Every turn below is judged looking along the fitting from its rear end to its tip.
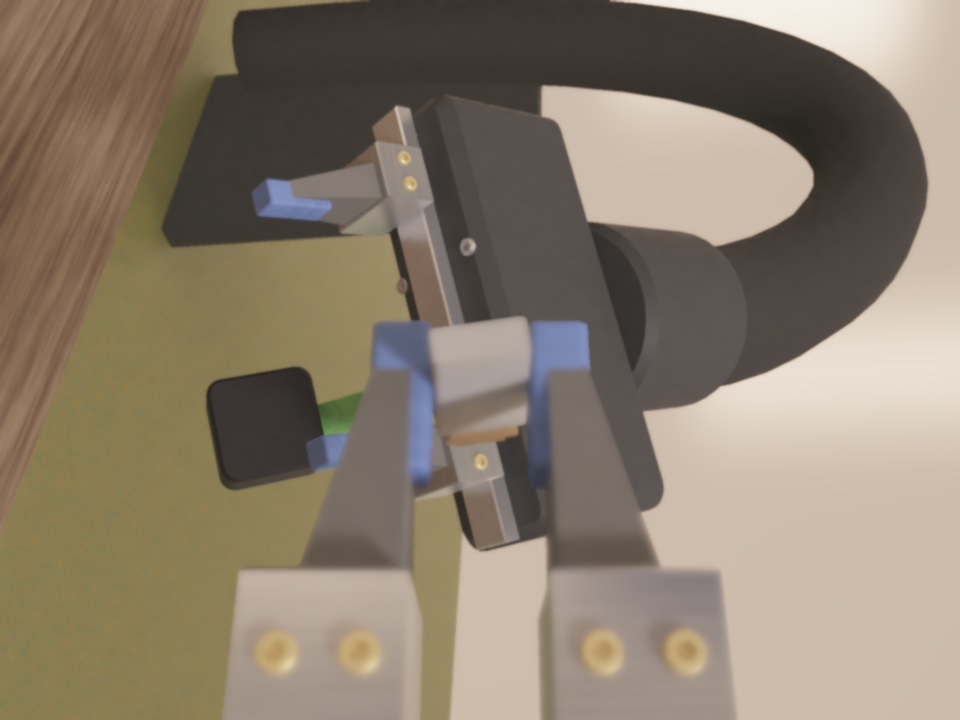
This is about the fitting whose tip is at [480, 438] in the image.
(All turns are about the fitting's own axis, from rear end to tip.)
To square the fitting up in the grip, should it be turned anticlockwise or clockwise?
Clockwise
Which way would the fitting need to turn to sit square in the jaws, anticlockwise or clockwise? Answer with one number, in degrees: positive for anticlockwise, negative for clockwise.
-8.2
